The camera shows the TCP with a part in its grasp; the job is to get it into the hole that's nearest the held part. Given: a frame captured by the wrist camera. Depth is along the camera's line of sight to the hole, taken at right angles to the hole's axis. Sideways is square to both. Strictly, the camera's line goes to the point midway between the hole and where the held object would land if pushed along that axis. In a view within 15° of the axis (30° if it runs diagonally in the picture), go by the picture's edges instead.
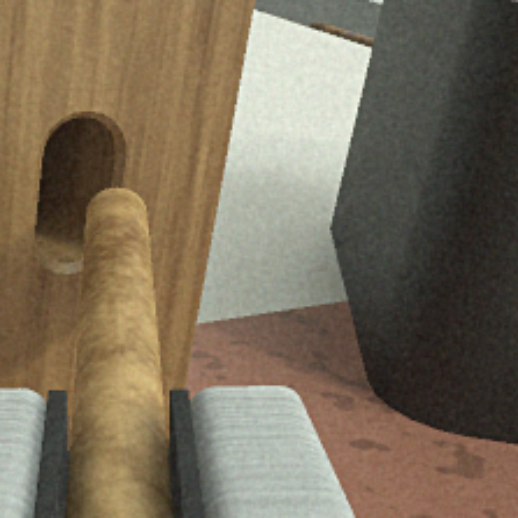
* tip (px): [117, 253]
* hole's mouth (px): [78, 195]
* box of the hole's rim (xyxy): [37, 120, 118, 266]
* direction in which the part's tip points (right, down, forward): [-0.02, -0.44, 0.90]
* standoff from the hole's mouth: 6.0 mm
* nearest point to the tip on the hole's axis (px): [98, 213]

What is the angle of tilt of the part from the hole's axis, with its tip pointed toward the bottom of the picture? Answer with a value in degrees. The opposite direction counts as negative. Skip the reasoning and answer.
-15.2

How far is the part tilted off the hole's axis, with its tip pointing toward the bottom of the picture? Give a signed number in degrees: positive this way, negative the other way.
-15.2

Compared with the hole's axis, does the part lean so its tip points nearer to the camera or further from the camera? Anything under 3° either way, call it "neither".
further

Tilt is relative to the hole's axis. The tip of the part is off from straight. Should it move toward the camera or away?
toward

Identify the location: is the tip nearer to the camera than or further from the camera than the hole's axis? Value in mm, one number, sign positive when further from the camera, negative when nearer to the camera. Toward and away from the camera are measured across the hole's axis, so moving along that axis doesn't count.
5.7

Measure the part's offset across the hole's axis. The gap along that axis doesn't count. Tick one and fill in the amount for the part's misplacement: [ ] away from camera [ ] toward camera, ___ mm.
Away from camera, 5.7 mm

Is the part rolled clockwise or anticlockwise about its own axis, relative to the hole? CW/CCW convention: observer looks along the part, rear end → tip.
anticlockwise
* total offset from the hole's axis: 6.1 mm
